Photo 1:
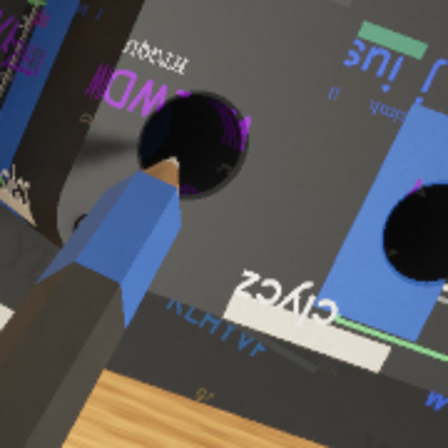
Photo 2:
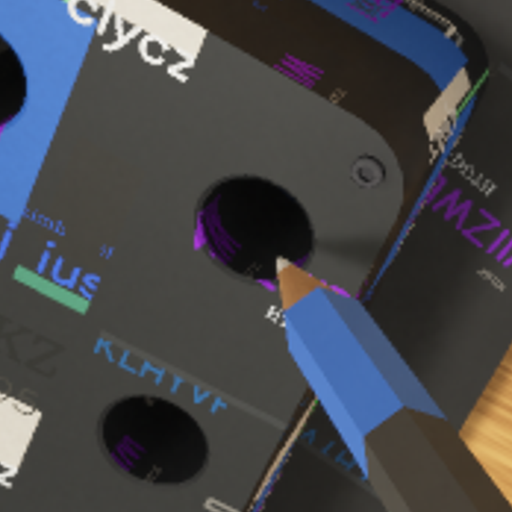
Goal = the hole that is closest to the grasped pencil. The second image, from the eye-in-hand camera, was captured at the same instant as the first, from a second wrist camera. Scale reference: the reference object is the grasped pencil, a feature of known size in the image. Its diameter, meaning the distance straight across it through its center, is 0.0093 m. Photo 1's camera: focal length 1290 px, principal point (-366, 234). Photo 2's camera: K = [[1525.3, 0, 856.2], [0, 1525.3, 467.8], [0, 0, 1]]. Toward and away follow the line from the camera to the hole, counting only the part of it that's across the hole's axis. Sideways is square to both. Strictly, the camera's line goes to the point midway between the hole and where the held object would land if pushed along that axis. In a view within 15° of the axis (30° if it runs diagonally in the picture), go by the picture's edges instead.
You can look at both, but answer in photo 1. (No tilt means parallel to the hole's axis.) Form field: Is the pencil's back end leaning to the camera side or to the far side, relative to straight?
The back end leans 26° to the camera side.
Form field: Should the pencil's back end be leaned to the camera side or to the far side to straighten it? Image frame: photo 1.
The back end should be leaned 26° to the far side.
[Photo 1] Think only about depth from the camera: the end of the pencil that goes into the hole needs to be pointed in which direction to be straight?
Toward the camera
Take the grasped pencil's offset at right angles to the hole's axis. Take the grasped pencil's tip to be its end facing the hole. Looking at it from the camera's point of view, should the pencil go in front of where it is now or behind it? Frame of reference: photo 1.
behind
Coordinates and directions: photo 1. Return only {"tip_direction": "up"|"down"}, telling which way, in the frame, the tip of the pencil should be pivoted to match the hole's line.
{"tip_direction": "down"}
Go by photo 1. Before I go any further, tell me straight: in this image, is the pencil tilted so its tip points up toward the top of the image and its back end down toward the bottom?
Yes
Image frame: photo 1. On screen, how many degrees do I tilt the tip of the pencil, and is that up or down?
17°, down
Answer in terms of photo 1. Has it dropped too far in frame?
Yes
